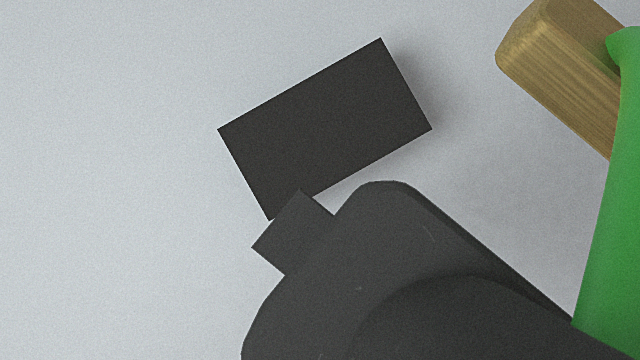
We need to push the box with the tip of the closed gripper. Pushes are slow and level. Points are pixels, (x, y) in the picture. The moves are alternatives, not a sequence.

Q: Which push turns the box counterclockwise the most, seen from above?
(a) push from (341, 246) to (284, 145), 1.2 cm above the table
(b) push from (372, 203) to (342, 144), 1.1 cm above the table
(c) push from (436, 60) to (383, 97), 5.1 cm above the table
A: (b)

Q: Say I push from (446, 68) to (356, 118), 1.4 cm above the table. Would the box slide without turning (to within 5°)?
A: Yes.

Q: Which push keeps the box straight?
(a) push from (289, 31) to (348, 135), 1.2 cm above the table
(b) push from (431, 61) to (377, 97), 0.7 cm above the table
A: (b)

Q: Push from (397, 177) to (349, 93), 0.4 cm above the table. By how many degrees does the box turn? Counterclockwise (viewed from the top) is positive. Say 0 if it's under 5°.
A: 40

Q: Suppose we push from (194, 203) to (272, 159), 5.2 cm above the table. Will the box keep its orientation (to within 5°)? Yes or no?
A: Yes
